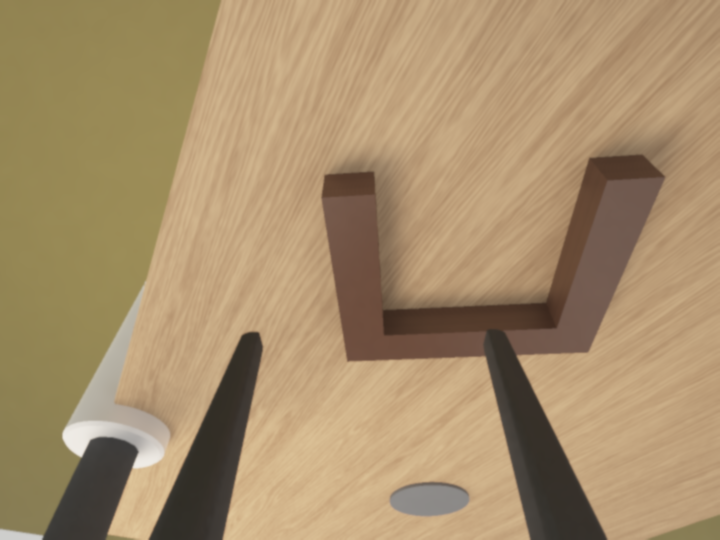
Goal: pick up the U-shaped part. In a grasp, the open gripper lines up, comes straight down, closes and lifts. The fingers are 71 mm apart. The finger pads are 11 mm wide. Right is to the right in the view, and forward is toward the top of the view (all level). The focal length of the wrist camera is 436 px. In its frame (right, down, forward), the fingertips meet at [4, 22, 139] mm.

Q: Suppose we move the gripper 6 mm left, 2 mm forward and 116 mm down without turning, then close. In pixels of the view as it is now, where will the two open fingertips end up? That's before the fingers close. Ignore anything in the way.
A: [288, 161] and [426, 158]

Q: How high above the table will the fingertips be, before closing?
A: 6 mm

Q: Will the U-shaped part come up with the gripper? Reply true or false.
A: false
